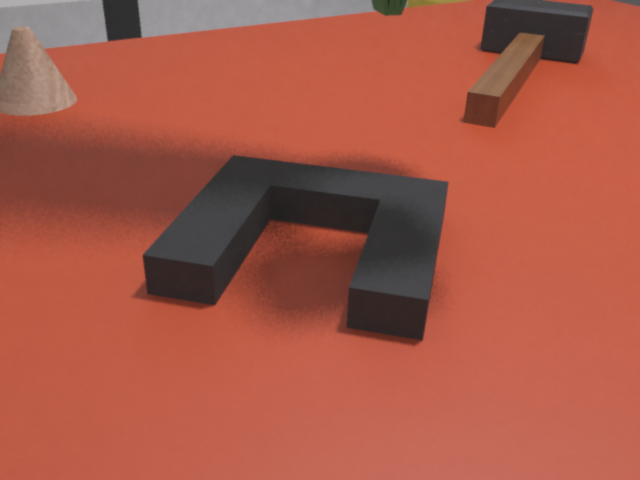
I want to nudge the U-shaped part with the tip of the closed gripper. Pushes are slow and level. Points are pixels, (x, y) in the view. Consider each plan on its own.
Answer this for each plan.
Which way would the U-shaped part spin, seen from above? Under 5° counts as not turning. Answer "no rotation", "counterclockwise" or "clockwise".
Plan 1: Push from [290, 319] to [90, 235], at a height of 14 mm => clockwise
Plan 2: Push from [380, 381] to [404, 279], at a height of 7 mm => counterclockwise
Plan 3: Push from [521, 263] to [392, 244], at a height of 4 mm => no rotation
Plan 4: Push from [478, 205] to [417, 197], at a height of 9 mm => counterclockwise
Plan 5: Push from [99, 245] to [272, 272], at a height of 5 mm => counterclockwise
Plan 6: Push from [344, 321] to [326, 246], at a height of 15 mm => no rotation
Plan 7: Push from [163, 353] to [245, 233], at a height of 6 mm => clockwise
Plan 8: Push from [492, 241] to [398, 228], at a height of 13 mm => no rotation
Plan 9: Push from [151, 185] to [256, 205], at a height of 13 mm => no rotation
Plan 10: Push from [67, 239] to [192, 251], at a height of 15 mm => counterclockwise
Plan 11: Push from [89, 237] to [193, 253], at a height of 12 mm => counterclockwise
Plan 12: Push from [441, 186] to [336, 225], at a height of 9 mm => clockwise
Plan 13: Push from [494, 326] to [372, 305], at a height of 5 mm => clockwise
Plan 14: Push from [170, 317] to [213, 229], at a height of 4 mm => clockwise
